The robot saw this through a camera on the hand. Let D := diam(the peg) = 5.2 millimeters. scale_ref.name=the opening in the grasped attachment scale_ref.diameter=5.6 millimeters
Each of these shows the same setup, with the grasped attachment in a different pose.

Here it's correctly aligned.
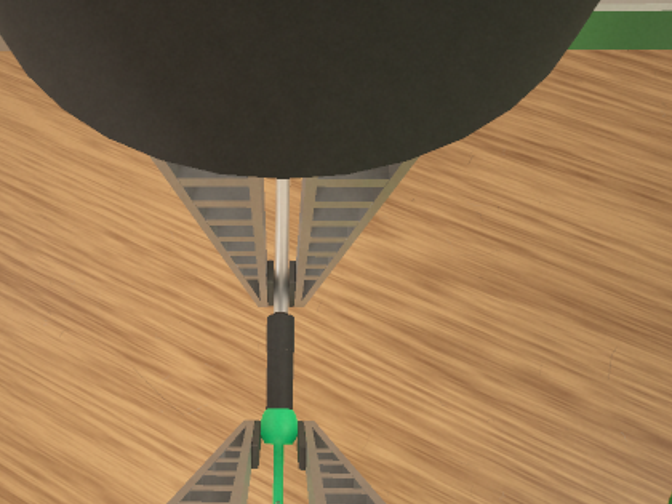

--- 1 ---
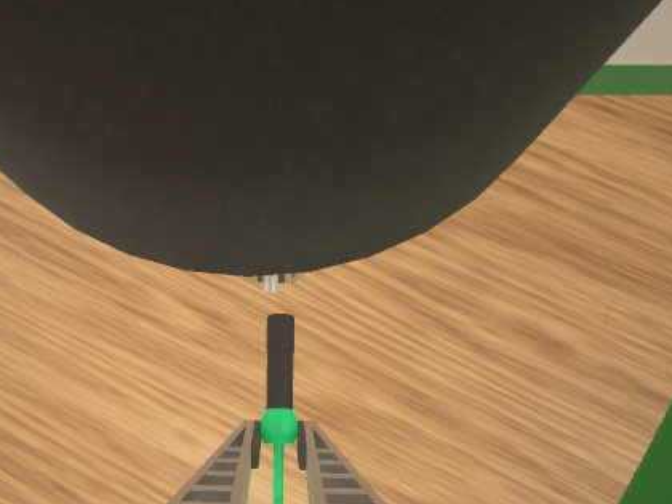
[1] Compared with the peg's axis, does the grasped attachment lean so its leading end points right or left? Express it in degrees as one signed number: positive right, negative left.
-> 0
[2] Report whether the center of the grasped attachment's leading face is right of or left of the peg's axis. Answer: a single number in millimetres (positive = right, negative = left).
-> 3.7
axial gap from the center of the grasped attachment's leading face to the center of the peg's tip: 8.2 mm

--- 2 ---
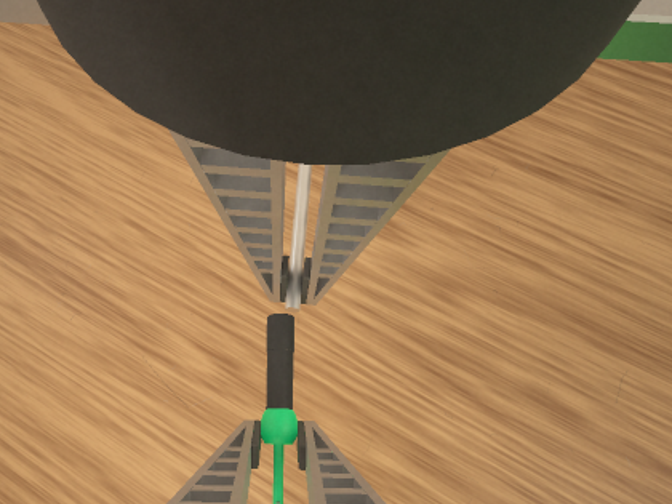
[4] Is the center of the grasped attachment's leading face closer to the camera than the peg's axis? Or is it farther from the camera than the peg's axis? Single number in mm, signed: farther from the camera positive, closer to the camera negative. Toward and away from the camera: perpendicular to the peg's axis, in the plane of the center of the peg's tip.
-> -0.3
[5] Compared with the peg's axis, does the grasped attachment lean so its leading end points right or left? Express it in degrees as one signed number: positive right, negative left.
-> -4
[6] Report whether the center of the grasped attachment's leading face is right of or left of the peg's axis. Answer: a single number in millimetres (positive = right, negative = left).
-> -3.7
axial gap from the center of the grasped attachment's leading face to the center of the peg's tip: 3.1 mm

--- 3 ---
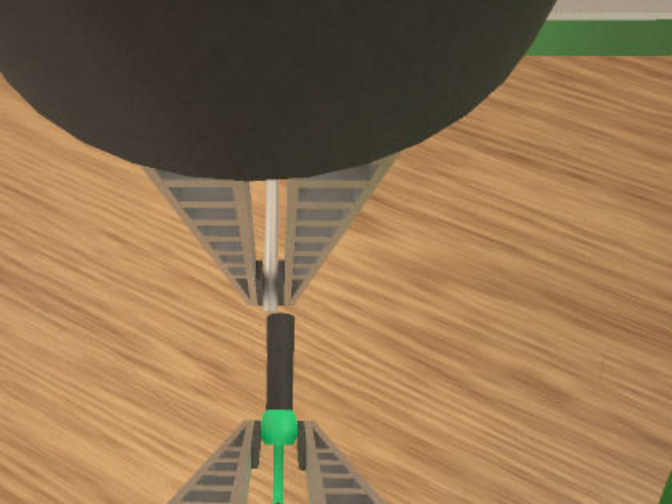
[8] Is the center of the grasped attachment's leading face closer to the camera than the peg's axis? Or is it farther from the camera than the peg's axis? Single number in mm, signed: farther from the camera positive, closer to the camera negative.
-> -3.8
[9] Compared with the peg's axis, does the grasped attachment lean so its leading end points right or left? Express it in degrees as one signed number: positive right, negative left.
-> 0
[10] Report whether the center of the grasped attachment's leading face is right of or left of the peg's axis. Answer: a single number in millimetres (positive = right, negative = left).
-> 3.7
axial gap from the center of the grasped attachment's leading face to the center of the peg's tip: 2.6 mm

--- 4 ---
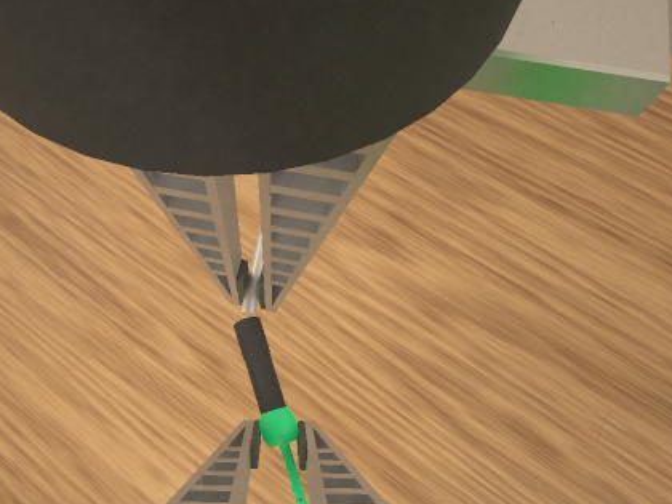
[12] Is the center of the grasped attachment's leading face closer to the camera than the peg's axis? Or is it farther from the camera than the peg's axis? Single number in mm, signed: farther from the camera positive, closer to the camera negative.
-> -1.1
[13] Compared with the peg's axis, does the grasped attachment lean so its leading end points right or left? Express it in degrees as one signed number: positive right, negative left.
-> -28
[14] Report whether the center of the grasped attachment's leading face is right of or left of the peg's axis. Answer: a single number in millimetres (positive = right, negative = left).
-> 0.1
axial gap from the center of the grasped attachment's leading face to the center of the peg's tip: 3.0 mm

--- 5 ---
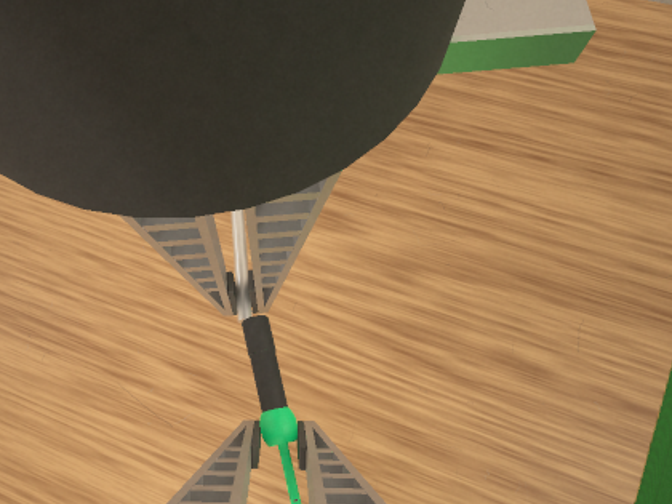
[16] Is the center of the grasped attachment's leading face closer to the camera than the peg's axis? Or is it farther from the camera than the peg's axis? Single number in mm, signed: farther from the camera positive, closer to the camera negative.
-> -7.1
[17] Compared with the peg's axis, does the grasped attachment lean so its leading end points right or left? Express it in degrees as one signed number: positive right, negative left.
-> -8
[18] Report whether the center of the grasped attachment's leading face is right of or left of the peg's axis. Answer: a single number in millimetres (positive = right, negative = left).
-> 3.5
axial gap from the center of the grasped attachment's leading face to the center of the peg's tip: 2.0 mm

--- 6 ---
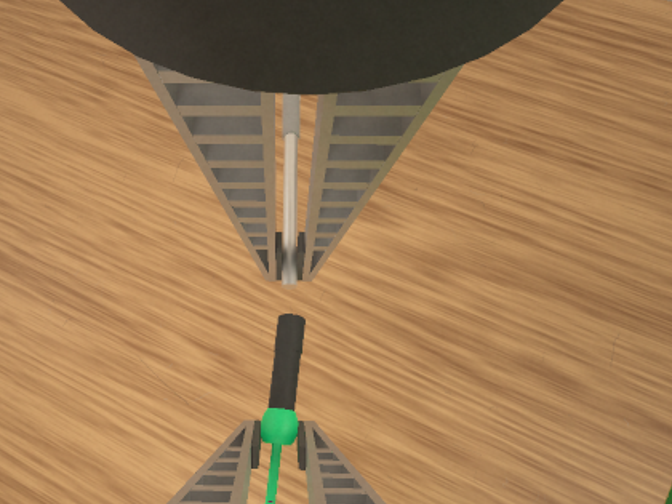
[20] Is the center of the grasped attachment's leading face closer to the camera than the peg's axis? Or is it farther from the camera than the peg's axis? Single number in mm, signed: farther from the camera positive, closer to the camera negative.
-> 0.4
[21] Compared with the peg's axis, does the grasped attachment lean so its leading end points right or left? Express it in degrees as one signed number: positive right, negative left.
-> 6
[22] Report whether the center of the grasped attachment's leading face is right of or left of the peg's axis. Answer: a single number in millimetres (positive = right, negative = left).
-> 1.0
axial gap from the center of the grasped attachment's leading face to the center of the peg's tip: 11.3 mm

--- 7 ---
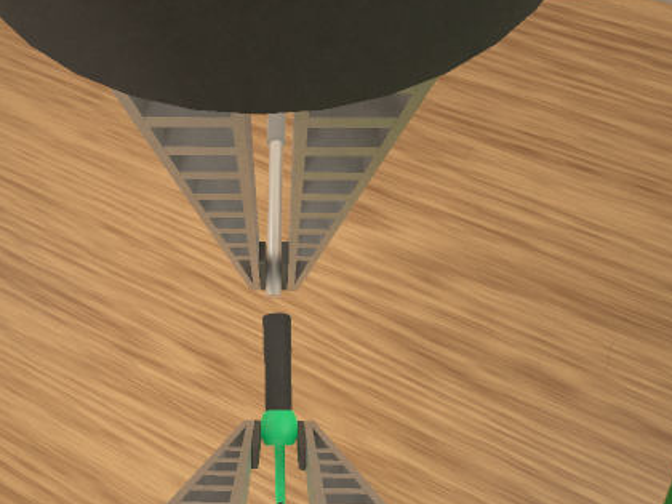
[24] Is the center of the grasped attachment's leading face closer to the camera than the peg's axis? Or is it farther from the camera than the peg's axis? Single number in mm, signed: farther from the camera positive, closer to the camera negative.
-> 0.7
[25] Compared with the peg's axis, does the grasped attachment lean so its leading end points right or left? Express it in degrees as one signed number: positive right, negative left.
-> -2
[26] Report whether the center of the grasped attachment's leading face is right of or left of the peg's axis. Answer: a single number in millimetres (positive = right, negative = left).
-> 1.2
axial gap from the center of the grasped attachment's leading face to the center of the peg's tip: 6.8 mm
